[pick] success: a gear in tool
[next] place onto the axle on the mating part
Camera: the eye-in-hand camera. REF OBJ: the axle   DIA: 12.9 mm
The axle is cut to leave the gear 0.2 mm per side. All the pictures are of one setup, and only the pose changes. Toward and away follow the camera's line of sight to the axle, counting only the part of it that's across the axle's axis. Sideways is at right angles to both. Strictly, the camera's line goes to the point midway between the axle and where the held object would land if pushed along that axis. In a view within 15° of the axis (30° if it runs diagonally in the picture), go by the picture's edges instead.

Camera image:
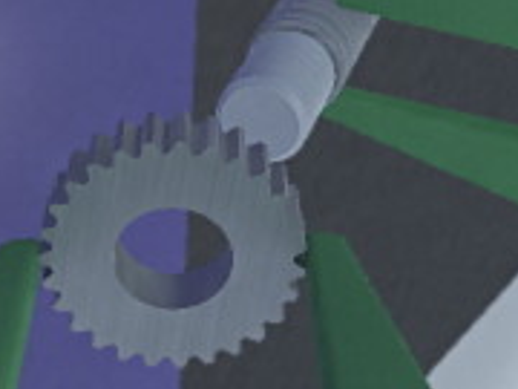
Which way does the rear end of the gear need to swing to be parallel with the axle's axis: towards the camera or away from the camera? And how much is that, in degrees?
Away, 9.1 degrees
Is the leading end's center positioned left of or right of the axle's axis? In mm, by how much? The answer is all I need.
Left, 2.1 mm
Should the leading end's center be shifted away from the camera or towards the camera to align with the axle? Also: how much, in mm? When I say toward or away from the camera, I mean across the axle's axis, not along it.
Away, 0.2 mm
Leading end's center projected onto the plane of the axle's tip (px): (246, 113)

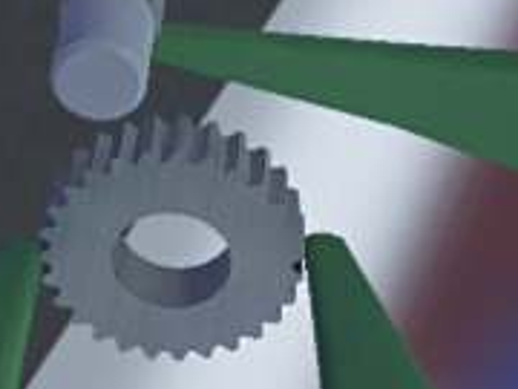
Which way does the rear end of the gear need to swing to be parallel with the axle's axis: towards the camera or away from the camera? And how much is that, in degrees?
Away, 1.0 degrees
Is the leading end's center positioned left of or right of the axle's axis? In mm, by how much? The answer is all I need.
Right, 11.7 mm
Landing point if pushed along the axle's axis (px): (185, 87)

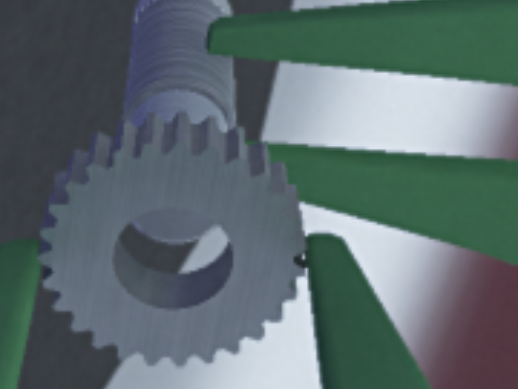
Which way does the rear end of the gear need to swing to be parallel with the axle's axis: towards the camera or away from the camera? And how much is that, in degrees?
0.0 degrees
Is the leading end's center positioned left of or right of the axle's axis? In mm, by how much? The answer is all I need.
0.0 mm
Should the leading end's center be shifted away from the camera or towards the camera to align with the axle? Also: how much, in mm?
Away, 0.1 mm
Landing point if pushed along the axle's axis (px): (175, 200)

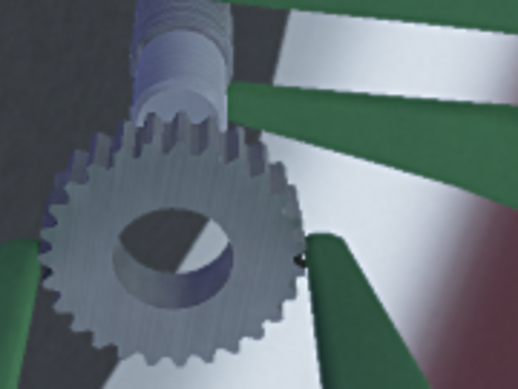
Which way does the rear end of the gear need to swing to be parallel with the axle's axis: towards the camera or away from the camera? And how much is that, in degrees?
Towards, 0.1 degrees
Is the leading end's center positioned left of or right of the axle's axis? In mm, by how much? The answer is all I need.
0.0 mm
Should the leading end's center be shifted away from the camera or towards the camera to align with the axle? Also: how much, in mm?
0.0 mm
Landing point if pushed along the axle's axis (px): (178, 126)
